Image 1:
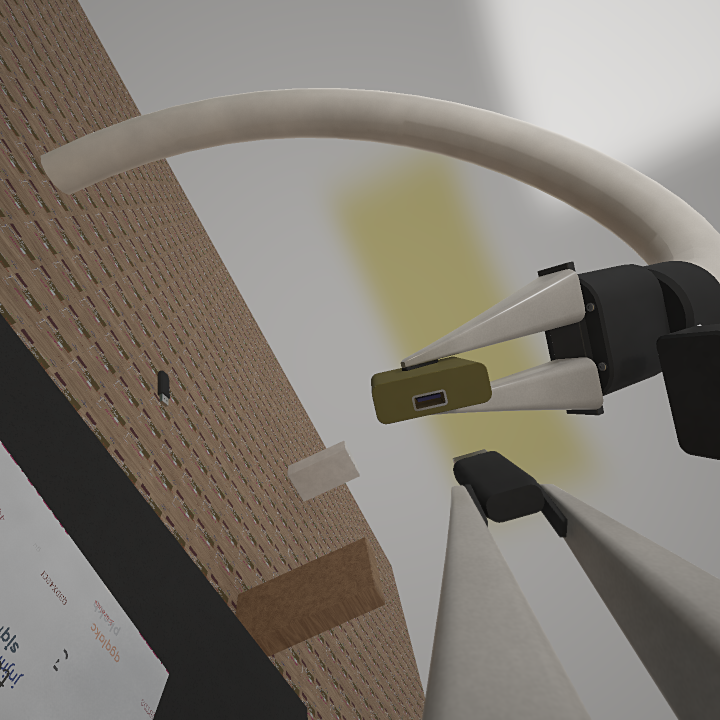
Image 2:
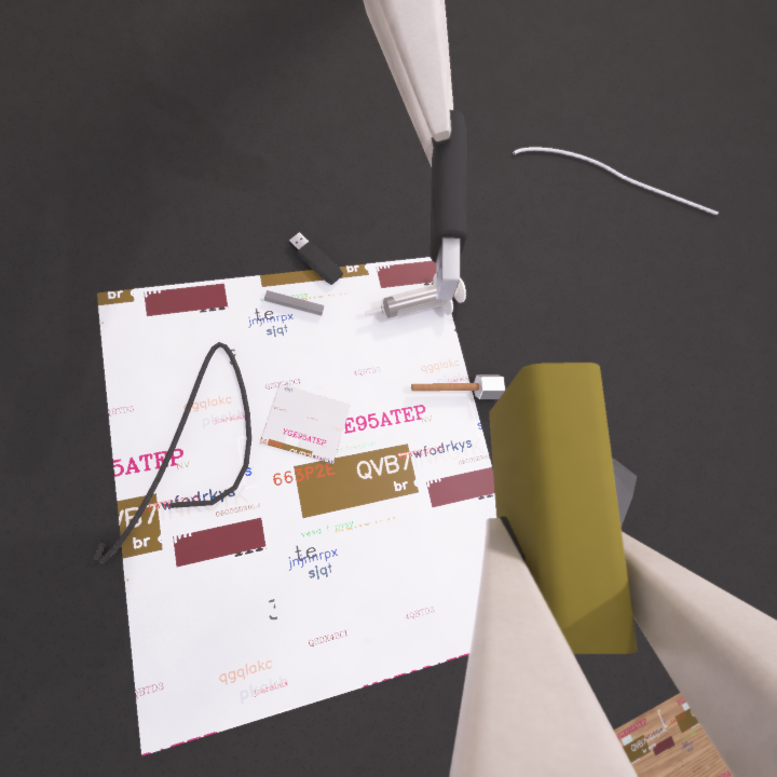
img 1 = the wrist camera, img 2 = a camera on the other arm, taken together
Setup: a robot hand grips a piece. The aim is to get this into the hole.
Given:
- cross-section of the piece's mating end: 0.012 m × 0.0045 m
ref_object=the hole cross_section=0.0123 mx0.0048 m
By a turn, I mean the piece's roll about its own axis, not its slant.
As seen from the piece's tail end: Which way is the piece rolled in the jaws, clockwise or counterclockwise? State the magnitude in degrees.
counterclockwise, 15°
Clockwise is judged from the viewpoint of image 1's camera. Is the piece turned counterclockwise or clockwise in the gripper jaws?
counterclockwise
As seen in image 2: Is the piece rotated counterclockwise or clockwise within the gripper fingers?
clockwise
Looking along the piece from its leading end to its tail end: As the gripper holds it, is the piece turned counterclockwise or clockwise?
clockwise
